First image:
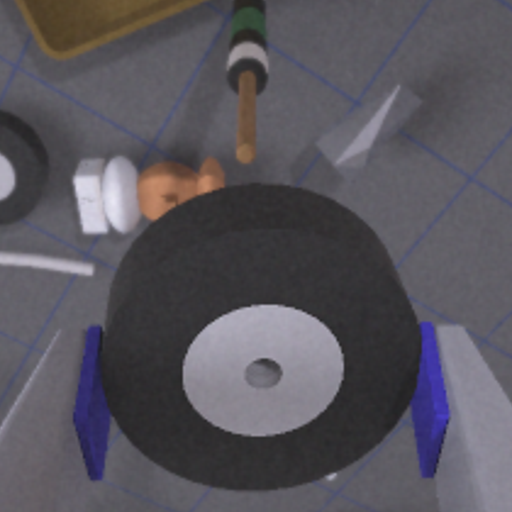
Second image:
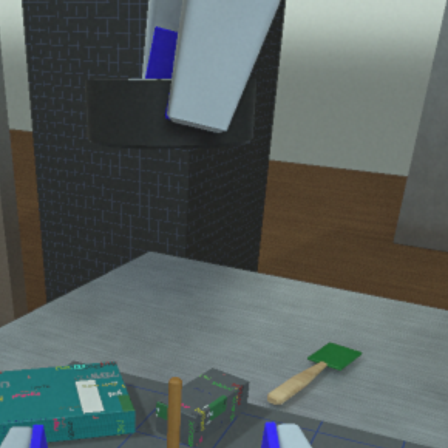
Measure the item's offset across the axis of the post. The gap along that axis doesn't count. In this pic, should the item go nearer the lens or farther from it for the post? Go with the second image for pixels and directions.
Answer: Nearer
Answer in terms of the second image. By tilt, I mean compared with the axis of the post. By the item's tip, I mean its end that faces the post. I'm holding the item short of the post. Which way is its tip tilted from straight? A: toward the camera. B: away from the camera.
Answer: A
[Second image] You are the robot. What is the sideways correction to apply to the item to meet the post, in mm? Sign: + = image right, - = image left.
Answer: +4 mm
